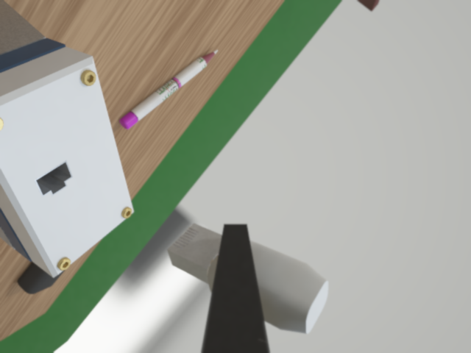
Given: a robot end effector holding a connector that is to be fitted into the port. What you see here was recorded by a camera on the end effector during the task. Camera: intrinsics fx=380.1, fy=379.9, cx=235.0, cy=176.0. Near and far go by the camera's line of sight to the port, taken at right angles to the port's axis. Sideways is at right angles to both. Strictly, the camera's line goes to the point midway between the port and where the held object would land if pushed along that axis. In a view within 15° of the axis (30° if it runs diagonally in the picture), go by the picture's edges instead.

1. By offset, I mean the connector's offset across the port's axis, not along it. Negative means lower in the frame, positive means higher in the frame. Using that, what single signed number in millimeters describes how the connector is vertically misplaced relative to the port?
+3 mm

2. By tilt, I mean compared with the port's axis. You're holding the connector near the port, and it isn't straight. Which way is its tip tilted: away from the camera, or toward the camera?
away

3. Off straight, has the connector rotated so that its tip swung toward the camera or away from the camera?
Away from the camera

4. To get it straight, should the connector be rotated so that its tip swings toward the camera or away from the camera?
Toward the camera

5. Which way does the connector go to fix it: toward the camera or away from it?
Away from the camera, 5 mm.

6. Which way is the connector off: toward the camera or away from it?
Toward the camera, 5 mm.

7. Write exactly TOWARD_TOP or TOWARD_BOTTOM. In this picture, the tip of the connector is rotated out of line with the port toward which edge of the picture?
TOWARD_BOTTOM

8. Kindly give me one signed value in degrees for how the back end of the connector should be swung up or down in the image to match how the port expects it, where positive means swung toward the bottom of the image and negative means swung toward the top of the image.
+4°

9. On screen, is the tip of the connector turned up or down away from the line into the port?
down
